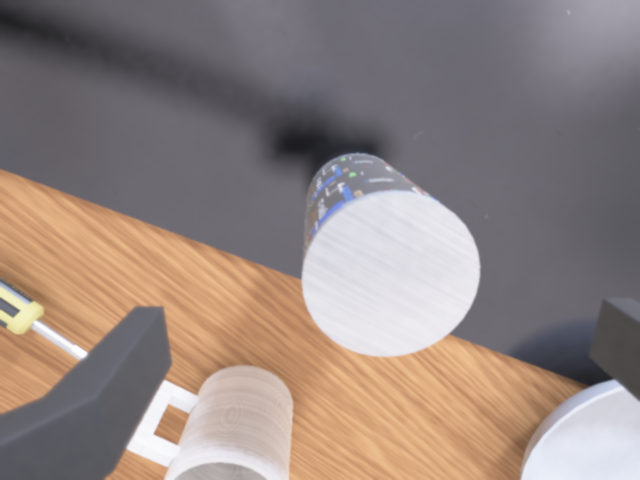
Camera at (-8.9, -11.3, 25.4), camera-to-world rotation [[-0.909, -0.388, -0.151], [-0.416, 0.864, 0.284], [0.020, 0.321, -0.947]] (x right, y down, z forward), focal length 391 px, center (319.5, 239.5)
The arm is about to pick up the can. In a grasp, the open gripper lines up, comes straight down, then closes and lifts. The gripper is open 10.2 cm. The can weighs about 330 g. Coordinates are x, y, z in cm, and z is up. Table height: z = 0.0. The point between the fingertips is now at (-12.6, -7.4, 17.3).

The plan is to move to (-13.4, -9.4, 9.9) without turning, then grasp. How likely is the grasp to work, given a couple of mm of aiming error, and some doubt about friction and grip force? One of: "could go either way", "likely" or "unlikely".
could go either way

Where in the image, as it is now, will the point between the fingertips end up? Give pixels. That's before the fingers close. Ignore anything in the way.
(393, 199)

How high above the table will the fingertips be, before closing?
9.9 cm

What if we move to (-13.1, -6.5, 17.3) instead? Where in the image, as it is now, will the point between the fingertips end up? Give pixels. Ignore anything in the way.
(385, 366)

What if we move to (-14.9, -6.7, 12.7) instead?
(410, 301)

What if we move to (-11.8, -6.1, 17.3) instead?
(331, 362)

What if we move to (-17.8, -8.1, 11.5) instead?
(484, 284)

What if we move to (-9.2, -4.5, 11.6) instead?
(246, 280)

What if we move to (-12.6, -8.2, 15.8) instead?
(386, 278)

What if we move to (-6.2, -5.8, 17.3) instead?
(100, 288)

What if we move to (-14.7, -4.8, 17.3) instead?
(408, 439)
